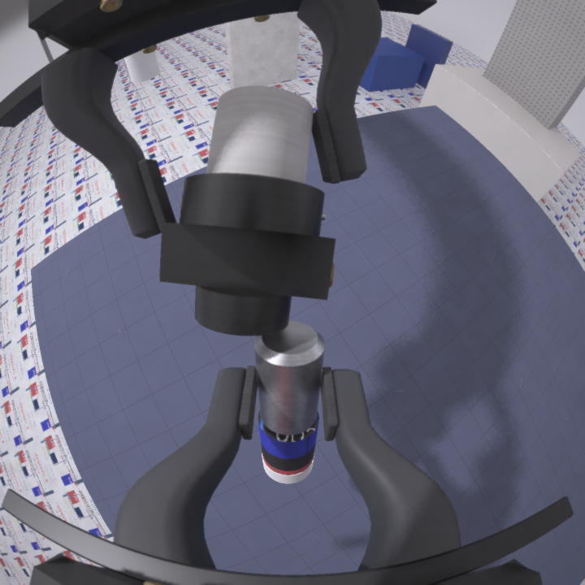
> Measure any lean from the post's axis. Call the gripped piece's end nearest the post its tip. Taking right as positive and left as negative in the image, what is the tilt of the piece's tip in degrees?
-7°
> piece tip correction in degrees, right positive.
7
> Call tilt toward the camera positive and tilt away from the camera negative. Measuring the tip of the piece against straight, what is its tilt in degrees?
+15°
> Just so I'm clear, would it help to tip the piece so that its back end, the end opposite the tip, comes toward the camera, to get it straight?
Yes
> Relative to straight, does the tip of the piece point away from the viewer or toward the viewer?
toward
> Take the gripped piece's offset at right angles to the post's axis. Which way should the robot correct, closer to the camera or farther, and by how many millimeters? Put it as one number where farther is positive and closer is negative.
-2.6 mm
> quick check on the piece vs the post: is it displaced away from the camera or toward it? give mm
away from the camera, 2.6 mm
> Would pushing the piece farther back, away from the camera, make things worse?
Yes
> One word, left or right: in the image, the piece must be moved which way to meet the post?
right
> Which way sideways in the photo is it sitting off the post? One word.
left
